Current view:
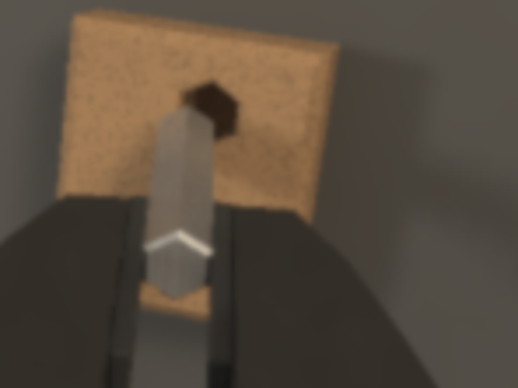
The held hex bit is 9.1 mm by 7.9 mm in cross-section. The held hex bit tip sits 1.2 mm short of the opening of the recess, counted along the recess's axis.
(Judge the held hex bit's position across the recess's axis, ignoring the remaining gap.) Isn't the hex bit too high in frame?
No
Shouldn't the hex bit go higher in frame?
Yes
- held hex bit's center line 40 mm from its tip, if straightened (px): [107, 194]
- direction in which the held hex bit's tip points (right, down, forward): [0.02, -0.46, 0.89]
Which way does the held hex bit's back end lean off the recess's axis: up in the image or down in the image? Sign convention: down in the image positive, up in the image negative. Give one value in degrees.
+10
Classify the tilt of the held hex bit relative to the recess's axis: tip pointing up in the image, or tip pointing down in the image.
up
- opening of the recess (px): [208, 114]
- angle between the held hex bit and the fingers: 5 degrees
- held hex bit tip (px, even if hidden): [185, 133]
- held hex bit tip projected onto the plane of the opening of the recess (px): [187, 131]
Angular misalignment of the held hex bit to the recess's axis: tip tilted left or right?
left
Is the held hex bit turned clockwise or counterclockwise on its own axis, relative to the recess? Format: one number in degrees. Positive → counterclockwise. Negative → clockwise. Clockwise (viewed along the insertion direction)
+2
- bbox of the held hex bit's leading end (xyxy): [161, 109, 208, 156]
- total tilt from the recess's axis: 16 degrees
